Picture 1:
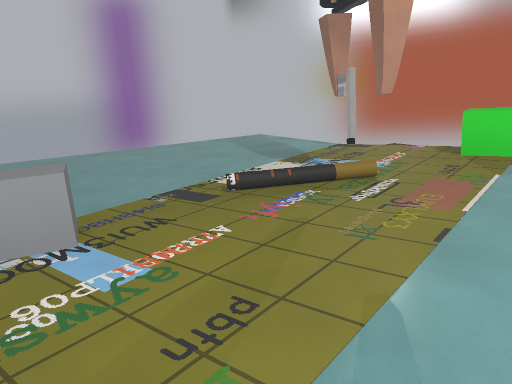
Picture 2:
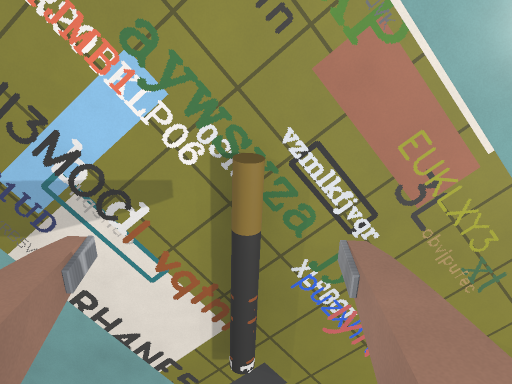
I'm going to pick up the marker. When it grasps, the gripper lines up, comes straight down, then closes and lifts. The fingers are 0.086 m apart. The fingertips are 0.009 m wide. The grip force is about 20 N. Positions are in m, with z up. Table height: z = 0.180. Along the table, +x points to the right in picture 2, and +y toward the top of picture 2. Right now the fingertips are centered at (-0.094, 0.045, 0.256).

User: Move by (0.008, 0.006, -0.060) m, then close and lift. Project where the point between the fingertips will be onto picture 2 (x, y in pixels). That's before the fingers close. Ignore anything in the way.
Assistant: (245, 170)

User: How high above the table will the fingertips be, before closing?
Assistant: 0.015 m

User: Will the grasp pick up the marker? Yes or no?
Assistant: No
